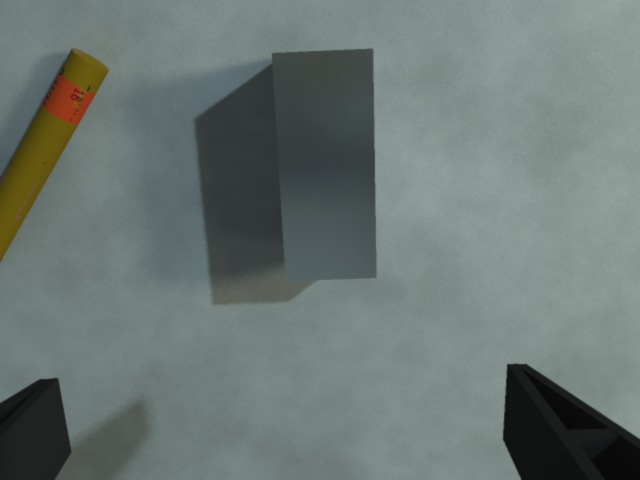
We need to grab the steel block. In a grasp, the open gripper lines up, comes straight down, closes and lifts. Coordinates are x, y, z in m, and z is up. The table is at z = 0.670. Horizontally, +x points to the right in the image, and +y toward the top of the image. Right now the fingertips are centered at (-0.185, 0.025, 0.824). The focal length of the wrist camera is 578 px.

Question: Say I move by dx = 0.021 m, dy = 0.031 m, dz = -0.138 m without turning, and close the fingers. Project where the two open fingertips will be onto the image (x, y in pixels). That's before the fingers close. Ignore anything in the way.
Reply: (246, 163) and (460, 155)

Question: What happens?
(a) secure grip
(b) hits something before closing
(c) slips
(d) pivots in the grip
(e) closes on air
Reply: a
